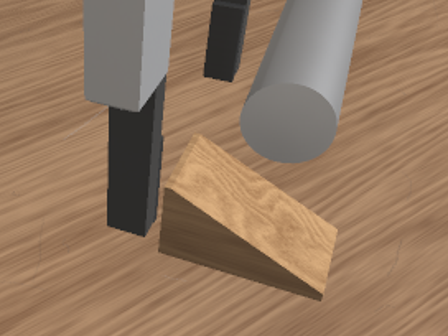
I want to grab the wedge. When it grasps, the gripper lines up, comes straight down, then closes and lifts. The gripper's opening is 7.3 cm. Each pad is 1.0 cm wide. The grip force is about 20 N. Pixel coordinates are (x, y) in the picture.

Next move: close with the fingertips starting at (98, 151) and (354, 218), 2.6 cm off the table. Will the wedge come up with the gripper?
No.
